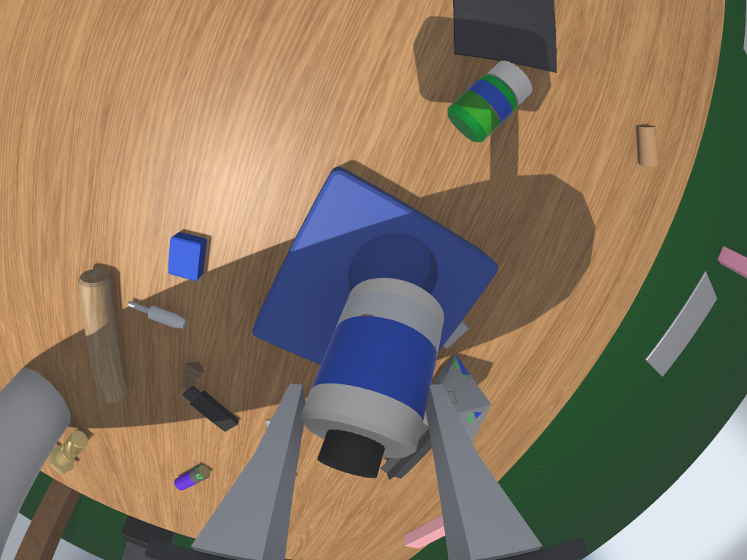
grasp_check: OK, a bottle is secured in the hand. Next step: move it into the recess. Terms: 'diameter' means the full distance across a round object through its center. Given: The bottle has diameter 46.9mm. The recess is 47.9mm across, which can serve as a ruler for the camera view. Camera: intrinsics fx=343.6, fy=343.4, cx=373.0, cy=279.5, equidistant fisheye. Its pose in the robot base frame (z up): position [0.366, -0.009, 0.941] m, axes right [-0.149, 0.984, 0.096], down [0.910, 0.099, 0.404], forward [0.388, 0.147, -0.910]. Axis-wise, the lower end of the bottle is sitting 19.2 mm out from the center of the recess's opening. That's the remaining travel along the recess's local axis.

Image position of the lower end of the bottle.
(396, 308)

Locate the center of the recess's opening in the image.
(393, 277)

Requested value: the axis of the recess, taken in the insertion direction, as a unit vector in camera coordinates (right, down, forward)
[-0.10, -0.40, 0.91]

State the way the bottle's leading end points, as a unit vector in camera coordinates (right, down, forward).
[0.27, -0.73, 0.63]

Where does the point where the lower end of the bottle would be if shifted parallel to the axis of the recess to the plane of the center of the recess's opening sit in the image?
(390, 291)

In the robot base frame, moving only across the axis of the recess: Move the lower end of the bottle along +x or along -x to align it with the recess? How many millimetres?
-x, 8 mm

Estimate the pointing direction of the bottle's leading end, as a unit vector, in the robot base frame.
[-0.46, 0.28, -0.84]

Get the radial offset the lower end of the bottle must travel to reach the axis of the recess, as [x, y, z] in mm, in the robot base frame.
[-8.3, 0.1, 0.0]

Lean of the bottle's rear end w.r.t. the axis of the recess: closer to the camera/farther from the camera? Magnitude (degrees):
Farther, 18°

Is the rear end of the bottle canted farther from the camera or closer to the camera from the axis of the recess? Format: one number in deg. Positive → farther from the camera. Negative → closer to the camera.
18

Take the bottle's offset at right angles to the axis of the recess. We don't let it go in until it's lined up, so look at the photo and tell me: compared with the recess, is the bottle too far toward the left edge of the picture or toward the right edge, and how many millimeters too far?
Toward the left edge, 4 mm

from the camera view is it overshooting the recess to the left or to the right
to the left

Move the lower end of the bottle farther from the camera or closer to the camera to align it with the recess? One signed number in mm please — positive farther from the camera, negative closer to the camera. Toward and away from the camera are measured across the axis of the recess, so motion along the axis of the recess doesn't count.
-7

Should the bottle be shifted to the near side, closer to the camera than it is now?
Yes

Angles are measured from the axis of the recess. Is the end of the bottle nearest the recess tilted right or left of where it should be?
right
